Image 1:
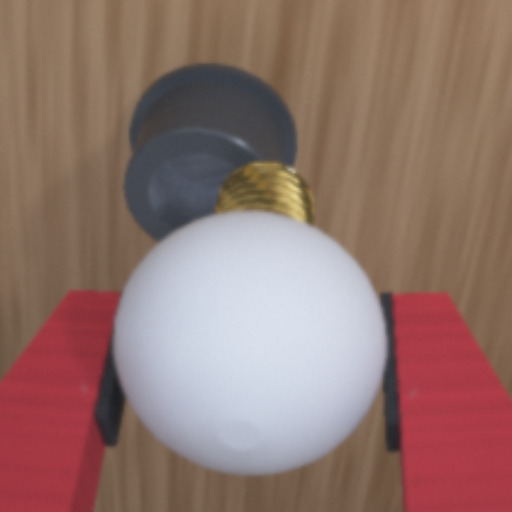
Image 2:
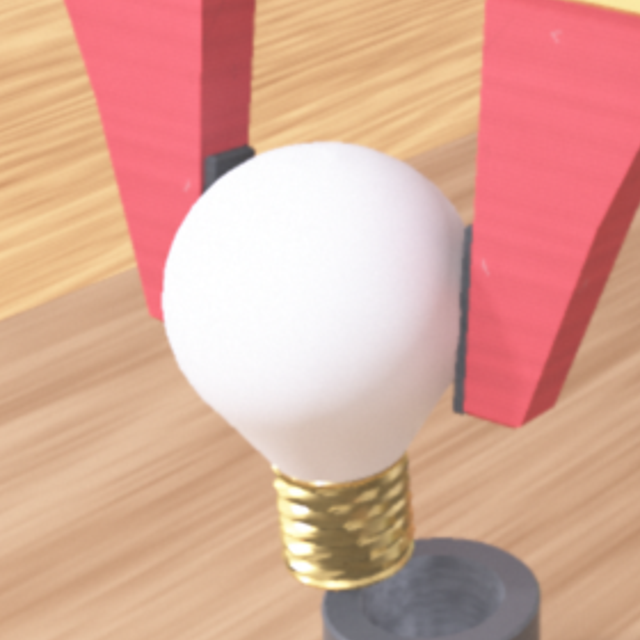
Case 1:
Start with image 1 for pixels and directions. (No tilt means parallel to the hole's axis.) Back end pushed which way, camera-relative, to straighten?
Away from the camera.
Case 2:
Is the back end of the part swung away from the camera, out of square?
No
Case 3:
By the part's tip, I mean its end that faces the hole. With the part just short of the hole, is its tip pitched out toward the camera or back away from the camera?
Back away from the camera
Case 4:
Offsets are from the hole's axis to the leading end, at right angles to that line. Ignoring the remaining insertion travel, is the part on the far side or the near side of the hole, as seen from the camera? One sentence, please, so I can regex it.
It is on the near side.
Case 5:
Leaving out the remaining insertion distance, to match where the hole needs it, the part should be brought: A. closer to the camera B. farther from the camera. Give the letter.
B
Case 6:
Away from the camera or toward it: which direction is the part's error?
Toward the camera.
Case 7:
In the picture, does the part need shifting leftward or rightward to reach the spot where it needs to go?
It needs shifting leftward.
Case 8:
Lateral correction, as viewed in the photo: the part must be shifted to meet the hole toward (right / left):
Left
